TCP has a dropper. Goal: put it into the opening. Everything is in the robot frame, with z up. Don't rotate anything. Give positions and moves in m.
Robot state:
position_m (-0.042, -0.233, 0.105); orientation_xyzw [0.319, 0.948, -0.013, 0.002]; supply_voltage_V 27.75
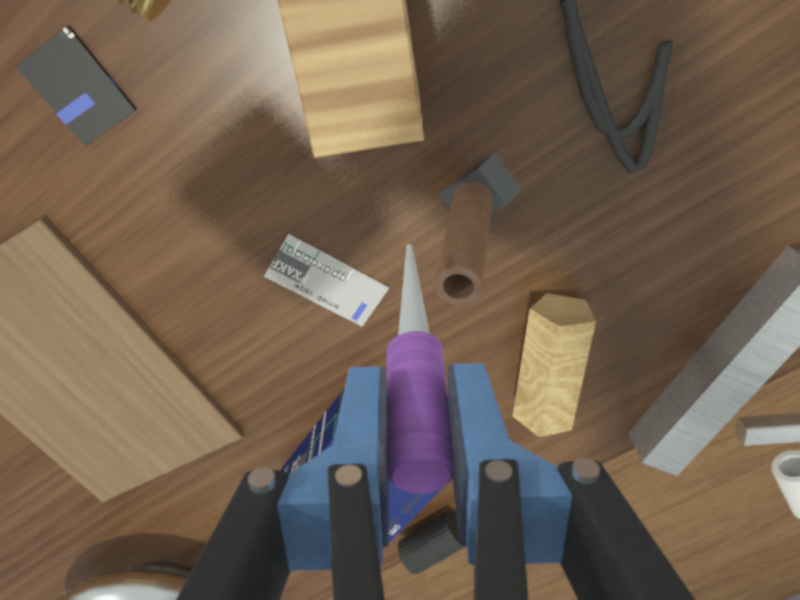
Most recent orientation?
[0.319, 0.948, -0.013, 0.002]
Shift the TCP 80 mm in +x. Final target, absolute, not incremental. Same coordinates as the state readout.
(0.038, -0.233, 0.105)
